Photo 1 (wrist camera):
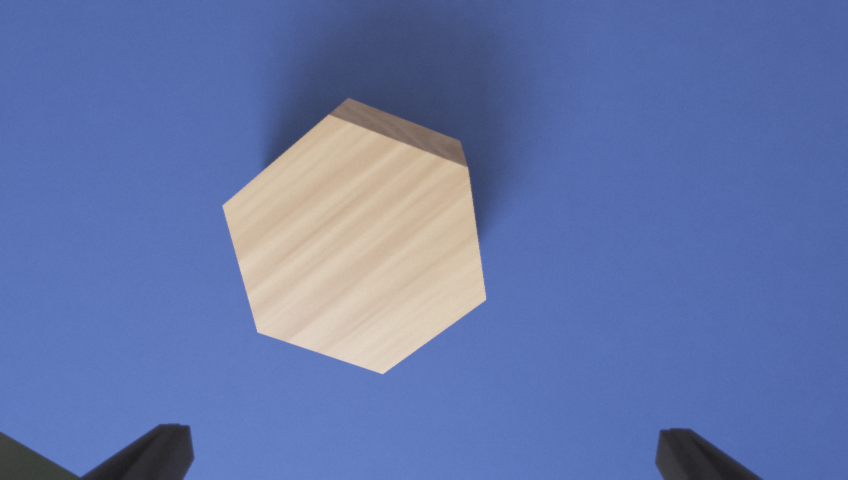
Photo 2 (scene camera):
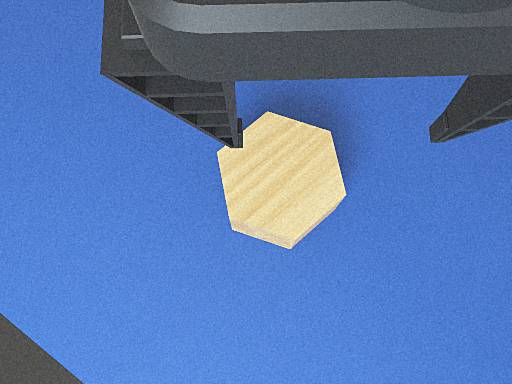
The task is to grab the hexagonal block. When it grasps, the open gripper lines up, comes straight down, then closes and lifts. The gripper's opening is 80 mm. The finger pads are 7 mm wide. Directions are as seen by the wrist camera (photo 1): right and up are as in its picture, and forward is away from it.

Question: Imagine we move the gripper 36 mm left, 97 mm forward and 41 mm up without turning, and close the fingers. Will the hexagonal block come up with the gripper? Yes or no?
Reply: No
